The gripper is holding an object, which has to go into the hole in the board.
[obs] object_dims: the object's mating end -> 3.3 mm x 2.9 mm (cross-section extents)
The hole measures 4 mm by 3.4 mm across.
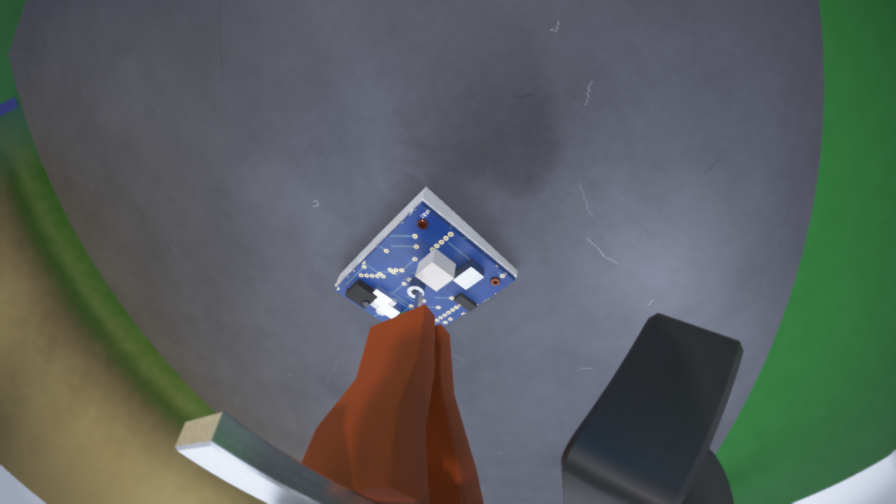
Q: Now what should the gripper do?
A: Swing the object's back end 6 degrees left and 7 degrees away from the camera, pivoting on its leading end. Turn it 24 degrees counterclockwise, as seen from its back end. Move the object 1.5 mm left and 2.7 mm away from the camera. Then slide it straight in.
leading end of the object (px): [419, 294]
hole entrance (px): [415, 292]
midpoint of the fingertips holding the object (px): [410, 331]
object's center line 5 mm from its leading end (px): [418, 302]
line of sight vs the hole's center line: 46 degrees
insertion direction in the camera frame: [0.10, -0.62, 0.78]
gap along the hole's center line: 3.1 mm
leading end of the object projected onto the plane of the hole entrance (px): [420, 288]
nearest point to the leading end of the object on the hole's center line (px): [414, 297]
